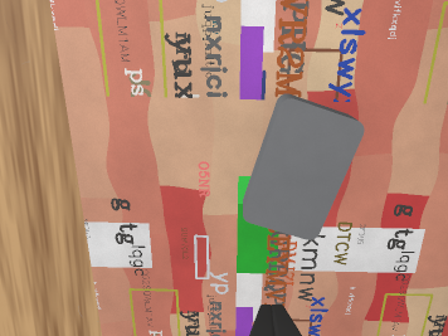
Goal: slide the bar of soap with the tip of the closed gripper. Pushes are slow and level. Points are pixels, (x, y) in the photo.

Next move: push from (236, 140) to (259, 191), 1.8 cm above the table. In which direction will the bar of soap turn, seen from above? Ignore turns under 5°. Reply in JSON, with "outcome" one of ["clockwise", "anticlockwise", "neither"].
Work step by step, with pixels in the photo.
In the photo, it goes mostly down.
The center of mass is at (298, 169).
The push's line passes left of the center of mass.
Pushing down, left of the center of mass, turns it counterclockwise.
Answer: {"outcome": "anticlockwise"}
